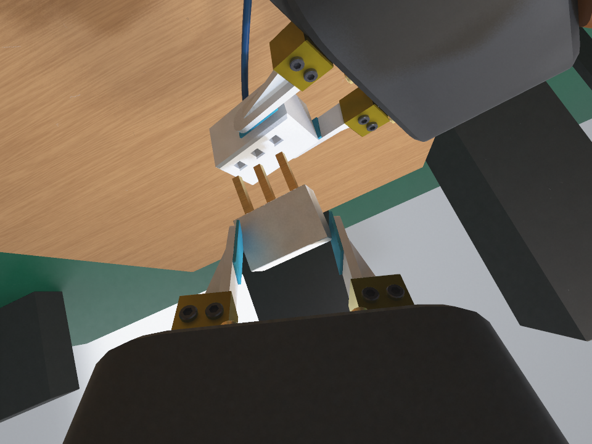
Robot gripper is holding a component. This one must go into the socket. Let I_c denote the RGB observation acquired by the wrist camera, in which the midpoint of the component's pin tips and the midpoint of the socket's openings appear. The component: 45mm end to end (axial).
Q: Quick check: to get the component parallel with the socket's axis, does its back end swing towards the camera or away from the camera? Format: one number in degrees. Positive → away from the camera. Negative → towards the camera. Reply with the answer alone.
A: -12

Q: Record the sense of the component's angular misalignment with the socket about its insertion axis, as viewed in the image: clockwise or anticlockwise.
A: clockwise

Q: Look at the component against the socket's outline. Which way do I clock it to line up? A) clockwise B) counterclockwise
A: B

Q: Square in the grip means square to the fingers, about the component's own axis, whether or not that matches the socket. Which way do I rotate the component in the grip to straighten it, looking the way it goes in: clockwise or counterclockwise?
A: clockwise

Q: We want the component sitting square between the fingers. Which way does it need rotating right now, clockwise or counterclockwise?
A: It needs rotating clockwise, by 21°.

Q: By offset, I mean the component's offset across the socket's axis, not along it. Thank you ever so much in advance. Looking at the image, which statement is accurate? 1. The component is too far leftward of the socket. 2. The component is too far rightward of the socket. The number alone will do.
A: 1

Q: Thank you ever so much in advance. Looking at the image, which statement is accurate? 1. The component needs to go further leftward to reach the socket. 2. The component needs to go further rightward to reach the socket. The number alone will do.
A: 2

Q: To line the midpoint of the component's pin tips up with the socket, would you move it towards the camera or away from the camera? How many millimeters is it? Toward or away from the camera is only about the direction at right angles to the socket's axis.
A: Away, 4.2 mm

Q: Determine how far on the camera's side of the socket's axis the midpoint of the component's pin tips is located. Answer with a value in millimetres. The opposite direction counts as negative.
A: 4.2

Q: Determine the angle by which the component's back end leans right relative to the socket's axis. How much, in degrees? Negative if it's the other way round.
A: 8

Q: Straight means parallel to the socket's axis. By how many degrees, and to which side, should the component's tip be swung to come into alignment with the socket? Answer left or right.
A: 8 degrees, right

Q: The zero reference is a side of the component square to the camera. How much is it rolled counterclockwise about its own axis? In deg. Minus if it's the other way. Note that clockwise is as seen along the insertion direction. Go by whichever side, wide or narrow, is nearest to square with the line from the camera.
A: 17
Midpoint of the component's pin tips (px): [257, 166]
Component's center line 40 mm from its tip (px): [288, 244]
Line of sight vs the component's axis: 65 degrees
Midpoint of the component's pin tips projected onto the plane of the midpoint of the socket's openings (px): [253, 148]
